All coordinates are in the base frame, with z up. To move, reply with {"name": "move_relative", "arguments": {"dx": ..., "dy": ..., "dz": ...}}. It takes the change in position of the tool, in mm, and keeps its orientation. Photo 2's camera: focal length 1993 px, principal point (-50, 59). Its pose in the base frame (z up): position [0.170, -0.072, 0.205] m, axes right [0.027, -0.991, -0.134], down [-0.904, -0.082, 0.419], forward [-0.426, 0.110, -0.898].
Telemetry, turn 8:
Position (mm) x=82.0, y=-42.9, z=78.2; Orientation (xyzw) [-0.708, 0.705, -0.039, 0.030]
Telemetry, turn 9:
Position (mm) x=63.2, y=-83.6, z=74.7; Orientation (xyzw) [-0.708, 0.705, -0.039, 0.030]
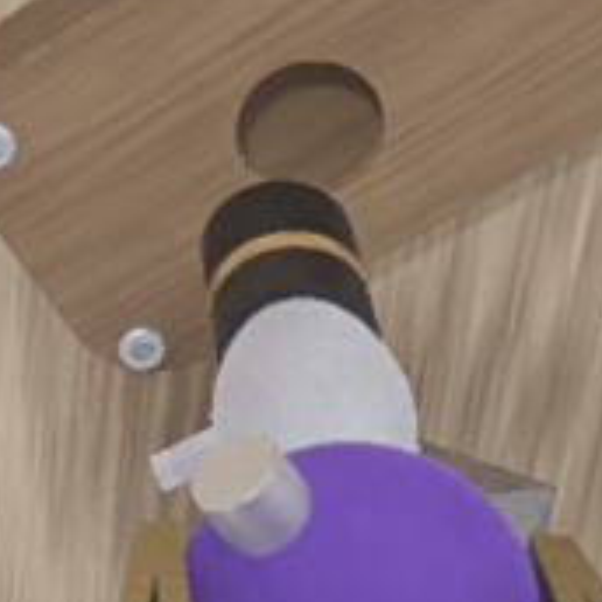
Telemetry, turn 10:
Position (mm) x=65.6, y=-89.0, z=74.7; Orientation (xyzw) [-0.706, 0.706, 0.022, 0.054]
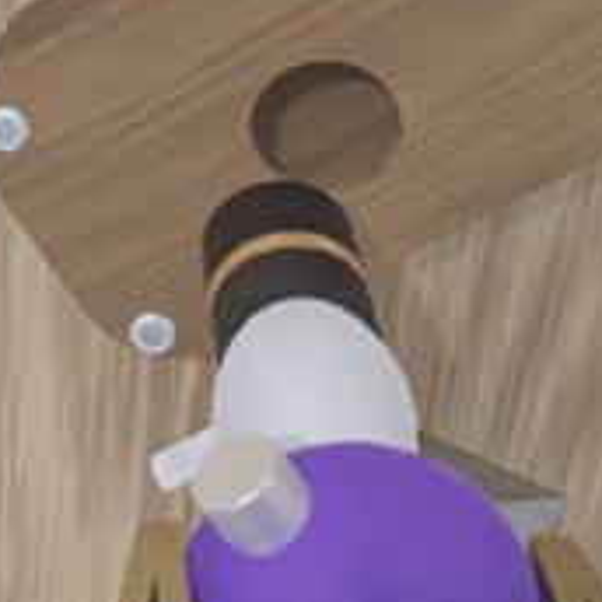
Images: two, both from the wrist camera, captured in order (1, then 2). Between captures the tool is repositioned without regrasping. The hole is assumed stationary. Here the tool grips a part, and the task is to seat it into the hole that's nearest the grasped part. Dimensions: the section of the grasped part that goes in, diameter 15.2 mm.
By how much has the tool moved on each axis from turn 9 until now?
x=2.4, y=-5.4, z=0.0
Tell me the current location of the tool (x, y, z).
x=65.6, y=-89.0, z=74.7
